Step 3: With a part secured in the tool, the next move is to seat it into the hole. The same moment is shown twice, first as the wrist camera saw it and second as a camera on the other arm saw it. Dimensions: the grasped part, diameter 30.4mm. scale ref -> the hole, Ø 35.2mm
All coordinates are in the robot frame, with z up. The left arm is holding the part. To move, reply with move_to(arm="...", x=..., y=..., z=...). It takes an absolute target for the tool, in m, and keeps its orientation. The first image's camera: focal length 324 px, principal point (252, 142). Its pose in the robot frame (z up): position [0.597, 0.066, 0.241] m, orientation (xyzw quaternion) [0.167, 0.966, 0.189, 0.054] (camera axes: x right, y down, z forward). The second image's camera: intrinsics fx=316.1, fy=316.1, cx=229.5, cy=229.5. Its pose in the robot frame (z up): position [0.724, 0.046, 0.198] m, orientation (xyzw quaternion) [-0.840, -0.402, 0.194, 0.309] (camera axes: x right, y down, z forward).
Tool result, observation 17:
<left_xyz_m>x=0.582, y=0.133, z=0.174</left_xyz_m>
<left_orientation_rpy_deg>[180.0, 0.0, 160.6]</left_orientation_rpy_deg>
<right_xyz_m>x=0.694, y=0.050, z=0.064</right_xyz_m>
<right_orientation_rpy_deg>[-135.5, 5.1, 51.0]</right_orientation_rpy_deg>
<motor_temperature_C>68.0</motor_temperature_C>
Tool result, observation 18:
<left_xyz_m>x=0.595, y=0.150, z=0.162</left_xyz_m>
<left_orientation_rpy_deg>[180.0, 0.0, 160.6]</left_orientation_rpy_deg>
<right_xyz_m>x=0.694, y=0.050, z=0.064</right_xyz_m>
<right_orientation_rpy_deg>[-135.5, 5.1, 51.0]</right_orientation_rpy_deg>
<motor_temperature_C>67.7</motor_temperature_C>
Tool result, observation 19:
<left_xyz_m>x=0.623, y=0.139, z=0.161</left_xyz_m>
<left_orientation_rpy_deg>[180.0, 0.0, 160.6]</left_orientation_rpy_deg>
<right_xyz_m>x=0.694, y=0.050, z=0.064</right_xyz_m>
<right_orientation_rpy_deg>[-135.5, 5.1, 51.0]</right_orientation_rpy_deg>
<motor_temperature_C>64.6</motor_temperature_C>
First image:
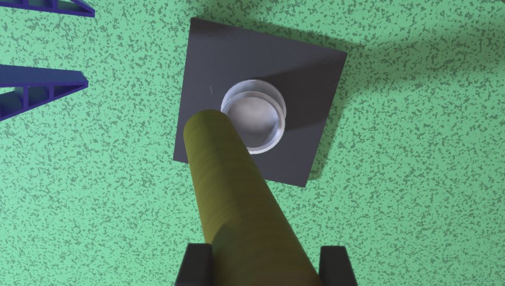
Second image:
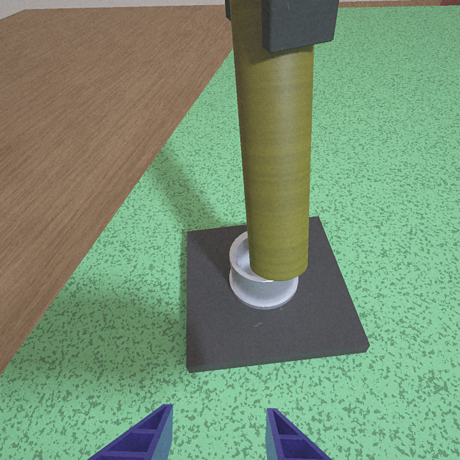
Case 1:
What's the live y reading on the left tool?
0.139
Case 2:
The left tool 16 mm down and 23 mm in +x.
move_to(arm="left", x=0.646, y=0.139, z=0.145)
